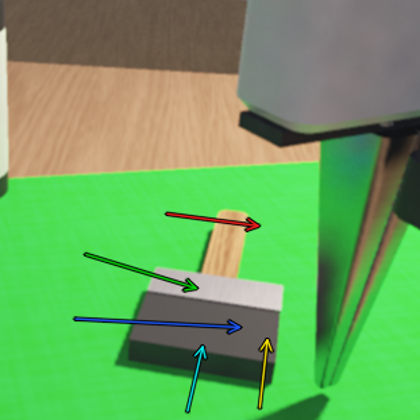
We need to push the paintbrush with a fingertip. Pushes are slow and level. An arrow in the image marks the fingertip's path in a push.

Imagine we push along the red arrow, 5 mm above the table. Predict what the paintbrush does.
It slides, and turns clockwise by about 10° (seen from above).
